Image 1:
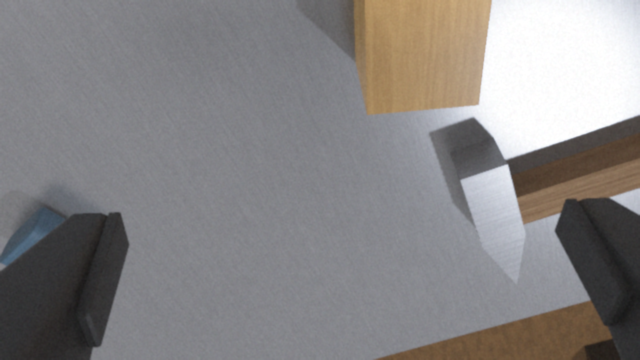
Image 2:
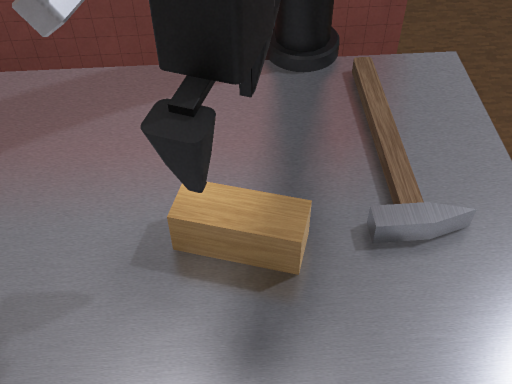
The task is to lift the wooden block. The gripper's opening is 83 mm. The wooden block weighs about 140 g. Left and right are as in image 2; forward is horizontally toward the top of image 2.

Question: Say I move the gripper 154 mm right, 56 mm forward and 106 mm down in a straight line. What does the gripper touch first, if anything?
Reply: Nothing
